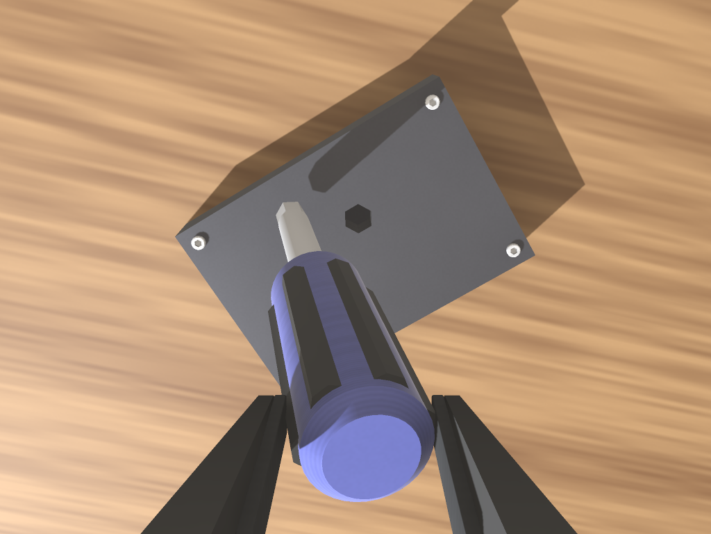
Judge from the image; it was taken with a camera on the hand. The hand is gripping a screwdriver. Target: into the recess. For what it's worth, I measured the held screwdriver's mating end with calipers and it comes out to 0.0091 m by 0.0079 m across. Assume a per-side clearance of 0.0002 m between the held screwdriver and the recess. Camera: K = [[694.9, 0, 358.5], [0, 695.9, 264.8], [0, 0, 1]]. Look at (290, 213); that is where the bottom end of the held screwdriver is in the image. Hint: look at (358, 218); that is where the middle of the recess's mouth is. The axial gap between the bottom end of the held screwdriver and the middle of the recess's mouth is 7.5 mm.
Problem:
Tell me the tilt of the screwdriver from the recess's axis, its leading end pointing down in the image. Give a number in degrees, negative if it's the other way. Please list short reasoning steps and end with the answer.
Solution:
Leading end at (290, 213)
50 mm back along its center line: (311, 275)
If it were straight, that would be at (276, 262)
The difference has a component of 14.5 px down in the image
At about 3.94 px/mm, that's 14.5 / 3.94 = 3.7 mm
Its tail end leans asin(3.7 / 50) = 4° that way, so its leading end points up in the image
=> -4

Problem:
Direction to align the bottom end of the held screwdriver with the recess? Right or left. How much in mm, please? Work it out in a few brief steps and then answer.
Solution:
Leading end at (290, 213), recess at (358, 218)
Gap along the axis ≈ 7.5 mm
Pushed straight in, it lands at (292, 208)
Its miss has a component of 66.0 px left
Scale that way ≈ 3.13 px/mm
Offset = 66.0 / 3.13 = 21.1 mm
=> 21.1 mm right

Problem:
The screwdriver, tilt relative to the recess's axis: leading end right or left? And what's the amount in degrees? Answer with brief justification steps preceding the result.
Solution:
Leading end at (290, 213)
50 mm back along its center line: (311, 275)
If it were straight, that would be at (276, 262)
The difference has a component of 34.5 px right
At about 4.14 px/mm, that's 34.5 / 4.14 = 8.3 mm
Its tail end leans asin(8.3 / 50) = 10° that way, so its leading end points left
=> 10° left

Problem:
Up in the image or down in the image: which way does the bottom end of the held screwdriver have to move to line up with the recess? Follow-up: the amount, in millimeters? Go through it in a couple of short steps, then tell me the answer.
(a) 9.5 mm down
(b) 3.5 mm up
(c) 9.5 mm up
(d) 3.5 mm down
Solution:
Leading end at (290, 213), recess at (358, 218)
Gap along the axis ≈ 7.5 mm
Pushed straight in, it lands at (292, 208)
Its miss has a component of 10.8 px up in the image
Scale that way ≈ 3.05 px/mm
Offset = 10.8 / 3.05 = 3.5 mm
=> d
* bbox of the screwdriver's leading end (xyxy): [278, 203, 302, 224]
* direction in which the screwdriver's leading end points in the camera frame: [-0.19, -0.37, 0.91]
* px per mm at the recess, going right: 3.1
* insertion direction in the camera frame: [-0.02, -0.30, 0.95]
